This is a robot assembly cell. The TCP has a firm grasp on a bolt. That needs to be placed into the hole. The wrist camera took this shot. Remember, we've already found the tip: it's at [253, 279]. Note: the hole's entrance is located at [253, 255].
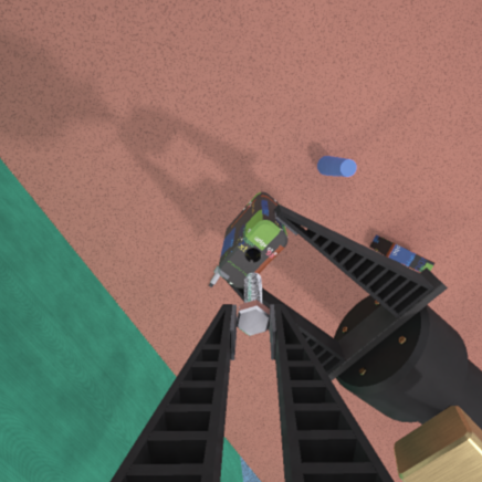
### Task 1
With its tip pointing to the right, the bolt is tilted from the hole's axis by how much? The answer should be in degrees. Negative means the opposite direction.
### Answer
0
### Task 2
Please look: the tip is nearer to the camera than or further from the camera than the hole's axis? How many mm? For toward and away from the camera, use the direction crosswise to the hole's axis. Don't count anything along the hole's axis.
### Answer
0 mm
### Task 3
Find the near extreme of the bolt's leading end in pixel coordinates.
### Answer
[253, 272]
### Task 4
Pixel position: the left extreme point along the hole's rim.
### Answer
[244, 255]
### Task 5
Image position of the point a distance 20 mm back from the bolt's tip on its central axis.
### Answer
[253, 301]
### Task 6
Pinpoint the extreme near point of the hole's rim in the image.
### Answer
[253, 247]
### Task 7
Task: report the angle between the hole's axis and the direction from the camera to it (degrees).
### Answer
24
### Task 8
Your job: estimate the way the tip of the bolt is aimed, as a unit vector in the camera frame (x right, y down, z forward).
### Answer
[-0.02, -0.42, 0.91]
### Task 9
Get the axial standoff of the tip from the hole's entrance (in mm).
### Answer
28
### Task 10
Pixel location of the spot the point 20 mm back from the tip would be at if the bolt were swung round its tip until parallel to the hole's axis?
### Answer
[253, 301]
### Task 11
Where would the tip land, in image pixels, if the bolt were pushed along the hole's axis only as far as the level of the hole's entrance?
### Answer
[253, 255]
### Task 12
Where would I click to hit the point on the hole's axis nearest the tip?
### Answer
[253, 279]
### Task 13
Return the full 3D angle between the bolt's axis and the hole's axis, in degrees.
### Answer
0
